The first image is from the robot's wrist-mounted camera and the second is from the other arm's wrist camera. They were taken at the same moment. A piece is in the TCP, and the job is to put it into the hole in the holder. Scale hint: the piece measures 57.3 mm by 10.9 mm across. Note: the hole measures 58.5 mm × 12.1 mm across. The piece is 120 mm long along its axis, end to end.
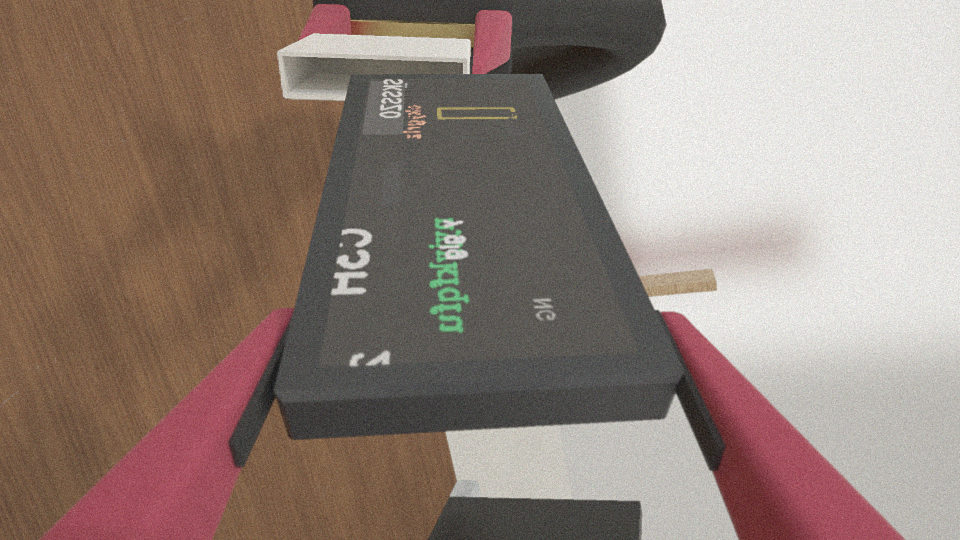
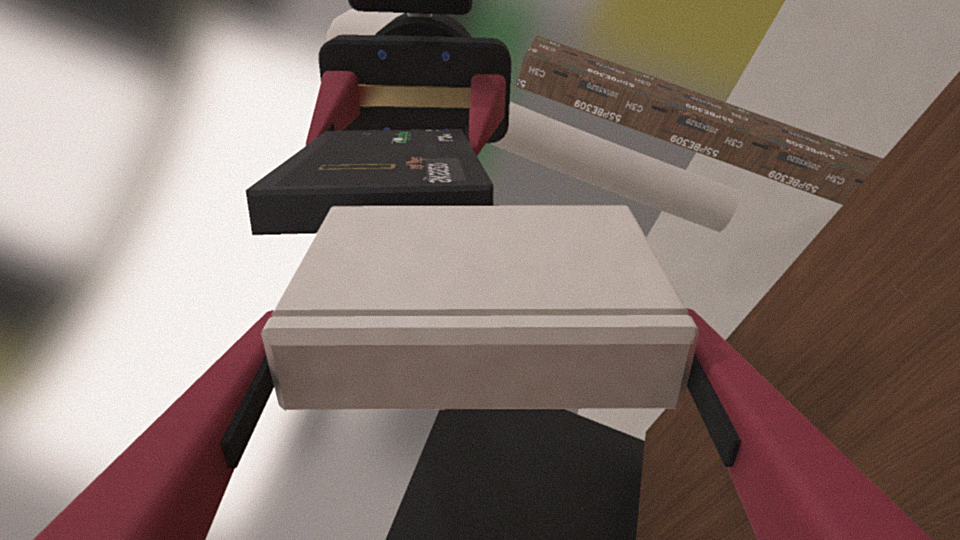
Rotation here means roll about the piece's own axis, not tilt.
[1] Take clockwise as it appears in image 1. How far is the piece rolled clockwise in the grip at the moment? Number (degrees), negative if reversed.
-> 1.4
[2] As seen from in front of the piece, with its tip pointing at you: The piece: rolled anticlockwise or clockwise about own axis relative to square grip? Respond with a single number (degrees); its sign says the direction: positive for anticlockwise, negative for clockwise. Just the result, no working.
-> 1.4
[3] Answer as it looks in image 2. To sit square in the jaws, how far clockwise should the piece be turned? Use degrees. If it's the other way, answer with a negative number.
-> 1.4
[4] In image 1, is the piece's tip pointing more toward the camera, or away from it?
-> Away
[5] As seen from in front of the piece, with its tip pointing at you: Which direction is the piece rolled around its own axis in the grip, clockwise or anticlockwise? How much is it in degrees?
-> 1.4 degrees anticlockwise
